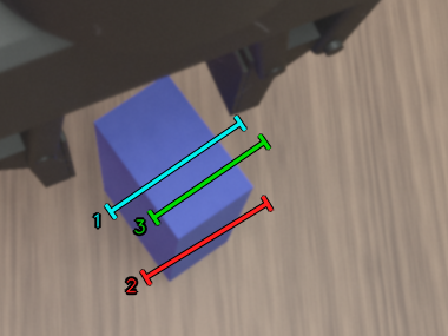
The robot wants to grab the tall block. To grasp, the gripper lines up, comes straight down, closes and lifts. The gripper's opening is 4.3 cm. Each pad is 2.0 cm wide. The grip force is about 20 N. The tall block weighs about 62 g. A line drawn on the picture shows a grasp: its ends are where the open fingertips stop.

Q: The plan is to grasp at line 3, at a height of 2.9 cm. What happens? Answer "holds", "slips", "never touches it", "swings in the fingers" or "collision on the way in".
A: collision on the way in
